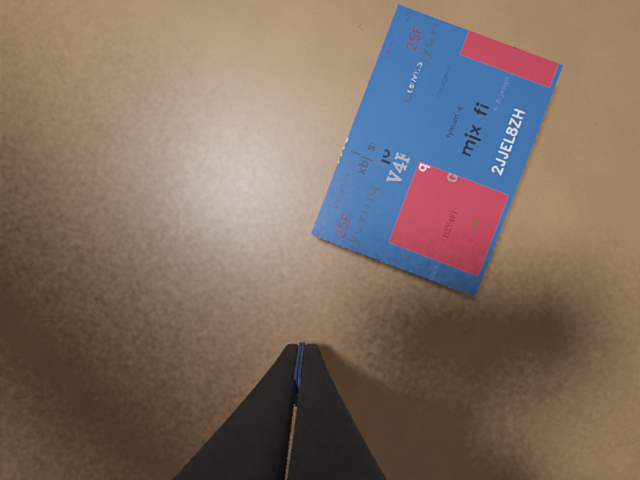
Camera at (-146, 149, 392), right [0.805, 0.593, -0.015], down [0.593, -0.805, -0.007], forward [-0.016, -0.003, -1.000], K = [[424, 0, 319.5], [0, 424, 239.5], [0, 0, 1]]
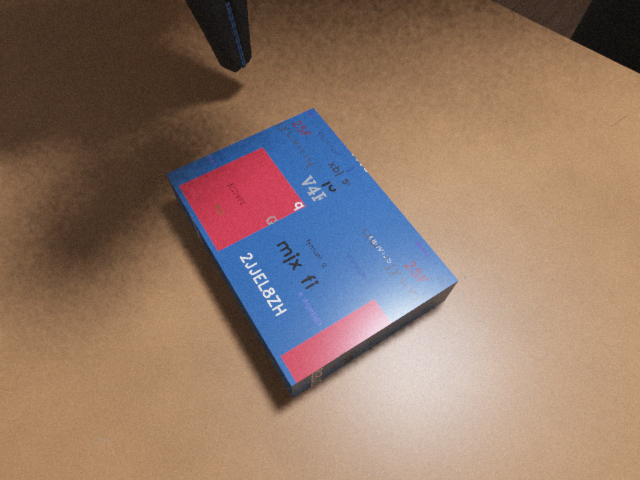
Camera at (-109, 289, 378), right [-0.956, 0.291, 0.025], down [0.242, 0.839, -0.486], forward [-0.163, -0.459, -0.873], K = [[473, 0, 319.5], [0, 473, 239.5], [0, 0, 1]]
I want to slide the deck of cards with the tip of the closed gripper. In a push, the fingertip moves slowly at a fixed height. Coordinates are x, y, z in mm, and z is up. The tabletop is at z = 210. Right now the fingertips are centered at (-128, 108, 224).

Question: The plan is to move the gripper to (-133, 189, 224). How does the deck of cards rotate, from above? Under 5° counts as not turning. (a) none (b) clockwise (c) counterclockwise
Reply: a
